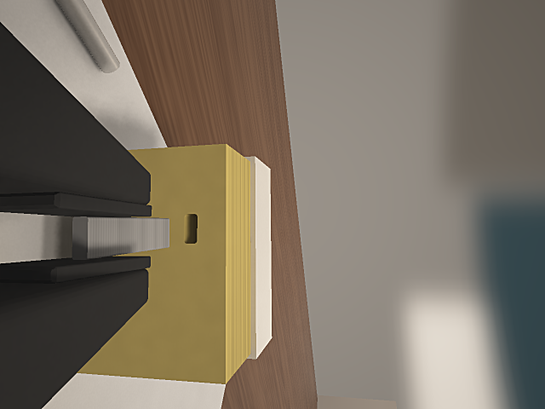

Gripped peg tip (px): (164, 232)
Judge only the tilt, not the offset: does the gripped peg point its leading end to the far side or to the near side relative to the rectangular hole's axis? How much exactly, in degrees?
Far side, 0.6°
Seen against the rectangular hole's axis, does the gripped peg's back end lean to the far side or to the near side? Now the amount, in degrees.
Near side, 0.6°
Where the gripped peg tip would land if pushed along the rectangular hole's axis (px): (183, 233)
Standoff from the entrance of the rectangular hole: 0.0108 m
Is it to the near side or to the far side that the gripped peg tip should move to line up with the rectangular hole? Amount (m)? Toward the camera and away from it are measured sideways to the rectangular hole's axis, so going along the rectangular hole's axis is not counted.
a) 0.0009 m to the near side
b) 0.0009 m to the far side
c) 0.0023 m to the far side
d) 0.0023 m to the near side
d
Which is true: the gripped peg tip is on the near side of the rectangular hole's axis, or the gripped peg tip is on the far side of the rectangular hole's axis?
Far side
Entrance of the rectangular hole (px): (190, 228)
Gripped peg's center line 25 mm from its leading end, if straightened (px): (97, 232)
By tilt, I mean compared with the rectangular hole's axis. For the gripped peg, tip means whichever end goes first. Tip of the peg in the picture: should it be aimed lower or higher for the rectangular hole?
lower
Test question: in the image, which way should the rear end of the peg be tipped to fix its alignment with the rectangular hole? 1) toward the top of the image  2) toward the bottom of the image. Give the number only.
1
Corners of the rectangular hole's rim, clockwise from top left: (184, 214), (197, 213), (197, 243), (184, 243)
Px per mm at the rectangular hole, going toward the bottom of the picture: 3.5
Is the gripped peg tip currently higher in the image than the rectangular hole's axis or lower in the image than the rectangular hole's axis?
Lower
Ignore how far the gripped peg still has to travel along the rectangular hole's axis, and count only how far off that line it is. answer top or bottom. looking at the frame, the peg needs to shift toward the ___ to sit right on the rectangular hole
top
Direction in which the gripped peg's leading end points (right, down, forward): [0.19, 0.06, 0.98]
